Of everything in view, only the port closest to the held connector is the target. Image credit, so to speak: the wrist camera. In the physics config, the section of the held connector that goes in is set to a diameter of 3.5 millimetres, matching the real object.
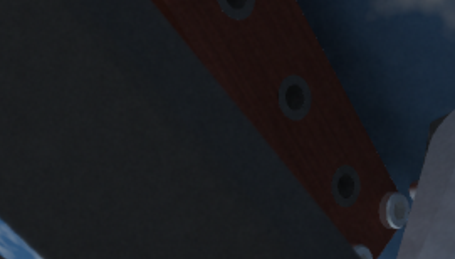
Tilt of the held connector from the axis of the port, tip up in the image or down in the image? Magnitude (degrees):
Down, 13 degrees
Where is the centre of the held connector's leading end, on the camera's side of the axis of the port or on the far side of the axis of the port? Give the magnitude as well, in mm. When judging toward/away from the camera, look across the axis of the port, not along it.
Far side, 2.3 mm
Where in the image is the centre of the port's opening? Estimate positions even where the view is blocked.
(345, 186)
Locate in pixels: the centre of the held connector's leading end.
(414, 192)
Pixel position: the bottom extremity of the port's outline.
(345, 198)
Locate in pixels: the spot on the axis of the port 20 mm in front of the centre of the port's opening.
(448, 186)
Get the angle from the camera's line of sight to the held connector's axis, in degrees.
52 degrees
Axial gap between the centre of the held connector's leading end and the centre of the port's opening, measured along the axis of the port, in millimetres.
11.9 mm
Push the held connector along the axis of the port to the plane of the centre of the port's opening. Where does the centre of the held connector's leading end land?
(355, 192)
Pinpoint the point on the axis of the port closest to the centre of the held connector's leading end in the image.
(405, 186)
